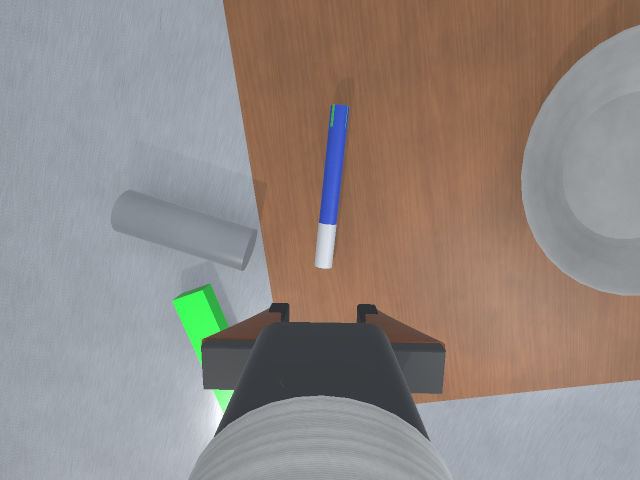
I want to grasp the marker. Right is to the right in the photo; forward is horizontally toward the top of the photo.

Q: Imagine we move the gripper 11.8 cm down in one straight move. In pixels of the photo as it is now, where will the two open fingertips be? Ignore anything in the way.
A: (304, 259) and (343, 259)

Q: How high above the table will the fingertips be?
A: 2.3 cm

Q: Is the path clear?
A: Yes.

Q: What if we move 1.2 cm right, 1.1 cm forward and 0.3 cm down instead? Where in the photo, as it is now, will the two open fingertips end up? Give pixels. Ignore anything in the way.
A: (312, 291) and (379, 292)

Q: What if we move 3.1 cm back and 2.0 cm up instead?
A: (286, 393) and (359, 395)

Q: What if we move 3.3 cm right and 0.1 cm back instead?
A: (355, 315) and (423, 316)

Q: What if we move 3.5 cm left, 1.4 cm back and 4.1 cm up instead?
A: (189, 389) and (276, 391)

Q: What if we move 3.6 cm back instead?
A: (290, 378) and (355, 379)

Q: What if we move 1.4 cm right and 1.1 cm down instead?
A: (318, 305) and (381, 306)

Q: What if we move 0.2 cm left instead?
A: (285, 313) and (352, 314)
